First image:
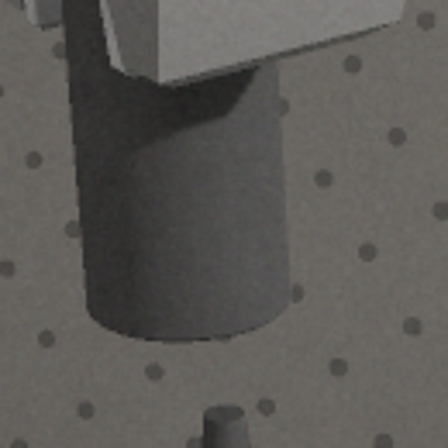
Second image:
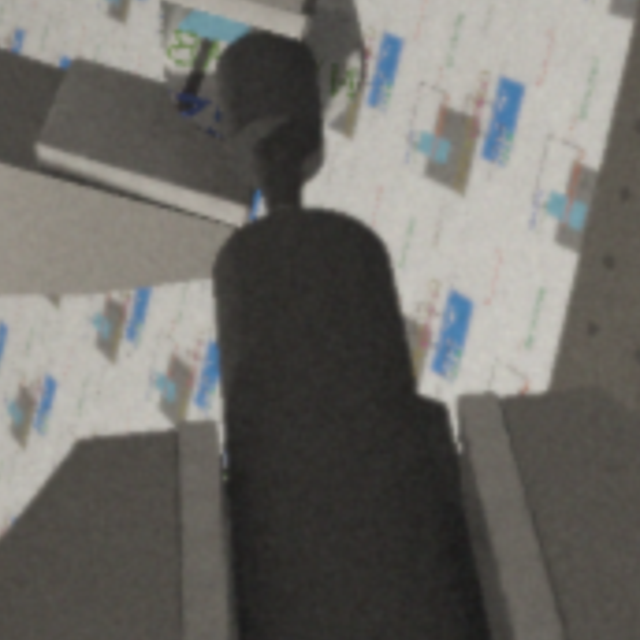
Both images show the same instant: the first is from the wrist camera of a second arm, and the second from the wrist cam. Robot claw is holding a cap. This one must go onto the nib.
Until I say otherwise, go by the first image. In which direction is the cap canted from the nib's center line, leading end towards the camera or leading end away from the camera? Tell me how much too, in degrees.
0 deg
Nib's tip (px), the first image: (224, 413)
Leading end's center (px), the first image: (188, 304)
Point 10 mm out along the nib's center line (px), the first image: (213, 251)
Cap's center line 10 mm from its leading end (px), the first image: (176, 138)
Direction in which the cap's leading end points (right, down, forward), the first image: [0.08, 0.98, 0.19]
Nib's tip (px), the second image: (285, 217)
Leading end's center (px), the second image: (301, 271)
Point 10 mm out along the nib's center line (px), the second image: (299, 325)
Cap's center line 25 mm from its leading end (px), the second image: (349, 615)
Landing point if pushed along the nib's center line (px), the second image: (291, 199)
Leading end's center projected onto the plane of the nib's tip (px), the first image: (196, 414)
